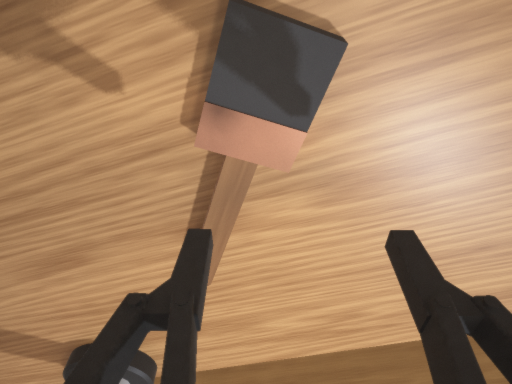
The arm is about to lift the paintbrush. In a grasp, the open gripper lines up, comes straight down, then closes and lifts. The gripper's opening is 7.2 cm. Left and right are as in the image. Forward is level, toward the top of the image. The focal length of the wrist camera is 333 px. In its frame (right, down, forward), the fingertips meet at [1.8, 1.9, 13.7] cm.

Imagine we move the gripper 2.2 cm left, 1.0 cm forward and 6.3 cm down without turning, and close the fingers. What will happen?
It's held firmly, and lifts cleanly.

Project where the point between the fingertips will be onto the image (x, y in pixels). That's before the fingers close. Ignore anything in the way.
[249, 141]

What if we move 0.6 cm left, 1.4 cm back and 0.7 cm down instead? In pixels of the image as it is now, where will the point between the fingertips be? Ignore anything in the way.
[282, 248]

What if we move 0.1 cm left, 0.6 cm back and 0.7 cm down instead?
[295, 236]

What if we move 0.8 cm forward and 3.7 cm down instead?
[293, 172]

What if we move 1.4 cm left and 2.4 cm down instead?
[266, 201]
